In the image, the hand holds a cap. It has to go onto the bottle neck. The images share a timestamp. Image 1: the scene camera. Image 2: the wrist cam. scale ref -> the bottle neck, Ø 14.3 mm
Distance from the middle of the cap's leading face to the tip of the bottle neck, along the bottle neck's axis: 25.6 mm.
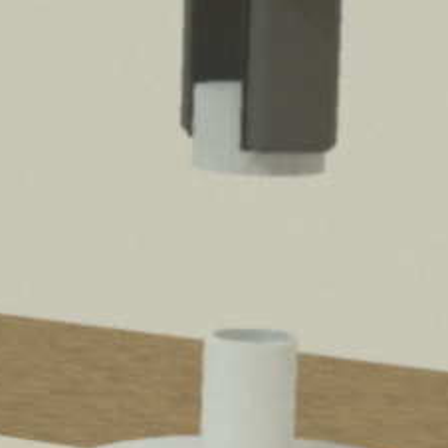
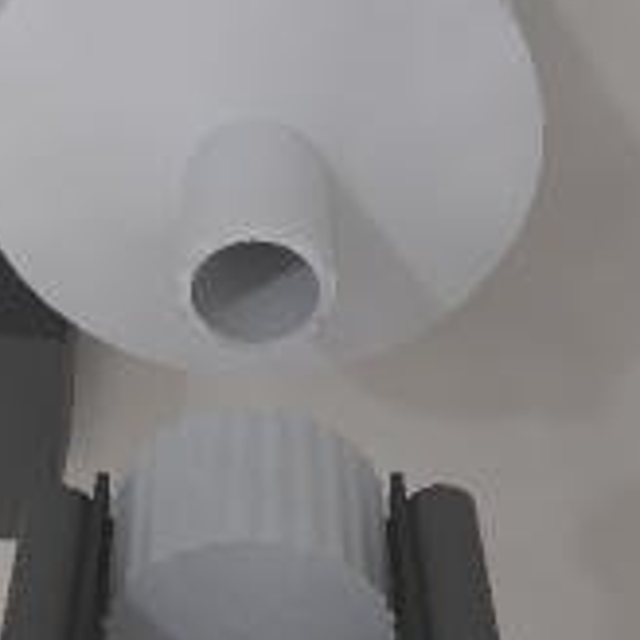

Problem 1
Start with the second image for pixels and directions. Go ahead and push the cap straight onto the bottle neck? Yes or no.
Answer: Yes. It's lined up and straight, so guide it straight on.
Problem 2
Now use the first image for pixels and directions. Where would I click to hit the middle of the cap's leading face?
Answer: [258, 168]
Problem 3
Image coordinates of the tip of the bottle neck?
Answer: [250, 335]
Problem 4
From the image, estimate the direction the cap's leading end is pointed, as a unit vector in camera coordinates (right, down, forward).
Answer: [-0.04, 0.99, 0.16]
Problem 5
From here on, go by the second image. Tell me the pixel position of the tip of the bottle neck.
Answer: [255, 293]
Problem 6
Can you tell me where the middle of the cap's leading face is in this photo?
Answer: [250, 505]
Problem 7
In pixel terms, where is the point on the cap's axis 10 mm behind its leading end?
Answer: [249, 613]
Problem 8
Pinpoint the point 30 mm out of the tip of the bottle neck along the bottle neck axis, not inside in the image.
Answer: [256, 549]
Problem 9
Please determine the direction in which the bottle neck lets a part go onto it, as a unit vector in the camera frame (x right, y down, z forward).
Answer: [0.00, -0.55, 0.83]
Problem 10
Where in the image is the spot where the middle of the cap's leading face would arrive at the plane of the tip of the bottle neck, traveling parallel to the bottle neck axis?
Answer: [250, 293]
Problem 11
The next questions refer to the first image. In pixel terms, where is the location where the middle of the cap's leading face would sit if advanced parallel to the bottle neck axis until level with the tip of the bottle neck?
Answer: [252, 336]
